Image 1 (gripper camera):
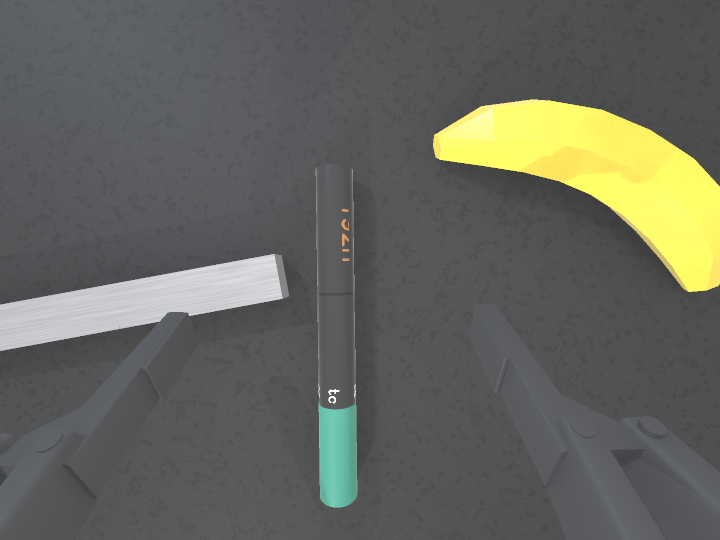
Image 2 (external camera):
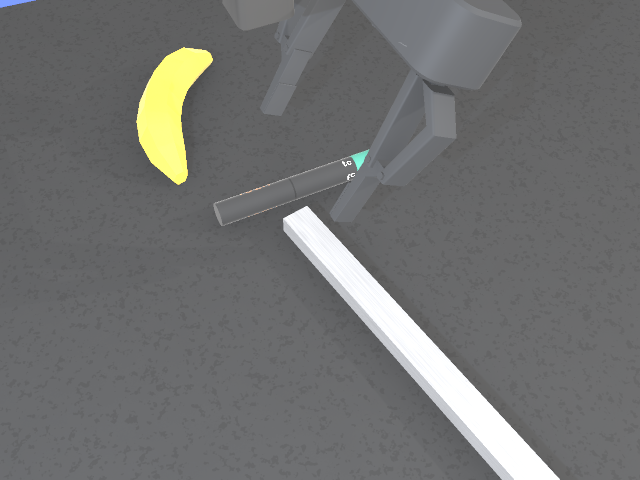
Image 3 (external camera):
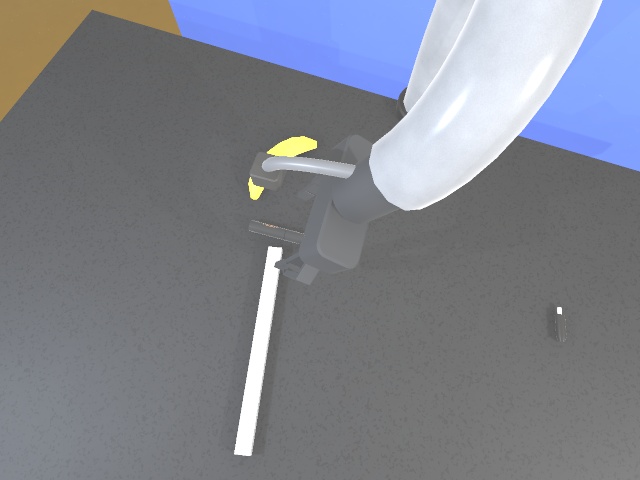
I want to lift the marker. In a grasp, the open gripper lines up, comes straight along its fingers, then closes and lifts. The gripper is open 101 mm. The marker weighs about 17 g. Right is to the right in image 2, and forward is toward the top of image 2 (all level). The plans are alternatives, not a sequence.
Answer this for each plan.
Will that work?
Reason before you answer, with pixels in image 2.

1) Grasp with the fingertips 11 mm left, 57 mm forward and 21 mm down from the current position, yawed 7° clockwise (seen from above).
Open fingertips: (269, 83) and (312, 174)
Their height above the table: 9 mm
Way in: a finger hits the marker at (331, 167).
Answer: No

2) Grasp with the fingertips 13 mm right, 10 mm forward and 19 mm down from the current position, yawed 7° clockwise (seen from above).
Open fingertips: (300, 122) and (349, 222)
Their height above the table: 11 mm
Way in: clear.
The fingers overlap it by 10 mm from their tips.
Width at the pads: 15 mm
Once gripped, the pads press on it about 10° from head-on.
Weight: about 17 g
Center of mass: (314, 181)
The pads can hold that.
Answer: Yes

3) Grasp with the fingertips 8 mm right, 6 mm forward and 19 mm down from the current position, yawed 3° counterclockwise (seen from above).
Open fingertips: (282, 130) and (353, 224)
Their height above the table: 11 mm
Way in: clear.
The fingers overlap it by 10 mm from their tips.
Width at the pads: 15 mm
Once gripped, the pads press on it head-on.
Weight: about 17 g
Center of mass: (314, 181)
The pads can hold that.
Answer: Yes

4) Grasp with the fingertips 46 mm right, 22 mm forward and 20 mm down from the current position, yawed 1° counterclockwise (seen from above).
Open fingertips: (336, 114) and (408, 206)
Their height above the table: 10 mm
Way in: clear.
The fingers overlap it by 11 mm from their tips.
Width at the pads: 15 mm
Once gripped, the pads press on it head-on.
Weight: about 17 g
Center of mass: (314, 181)
The pads can hold that.
Answer: Yes

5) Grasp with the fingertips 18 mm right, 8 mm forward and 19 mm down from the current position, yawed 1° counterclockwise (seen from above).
Open fingertips: (298, 127) and (366, 222)
Their height above the table: 11 mm
Way in: clear.
The fingers overlap it by 10 mm from their tips.
Width at the pads: 15 mm
Once gripped, the pads press on it head-on.
Weight: about 17 g
Center of mass: (314, 181)
The pads can hold that.
Answer: Yes

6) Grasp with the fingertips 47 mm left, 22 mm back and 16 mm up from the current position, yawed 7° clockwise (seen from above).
Open fingertips: (207, 117) and (249, 226)
Their height above the table: 46 mm
Way in: clear.
Between the pads: nothing. They close 31 mm short of it.
Answer: No
